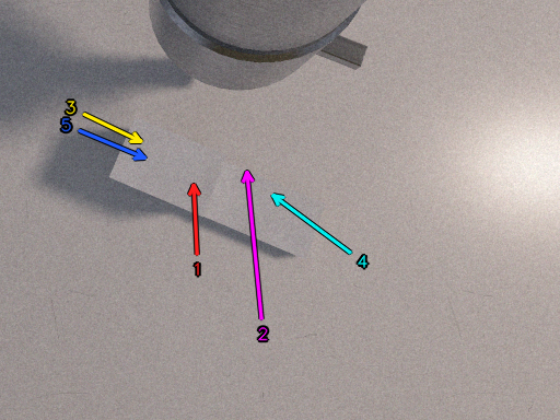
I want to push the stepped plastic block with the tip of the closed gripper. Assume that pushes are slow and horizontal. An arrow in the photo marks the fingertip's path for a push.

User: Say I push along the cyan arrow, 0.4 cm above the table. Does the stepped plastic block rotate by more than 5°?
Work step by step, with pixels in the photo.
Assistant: The push goes from [350, 252] to [273, 195].
In the photo, it goes mostly left.
The center of mass is at [193, 179].
The push's line passes above the center of mass.
Pushing left, above the center of mass, turns it counterclockwise.
Answer: Yes.
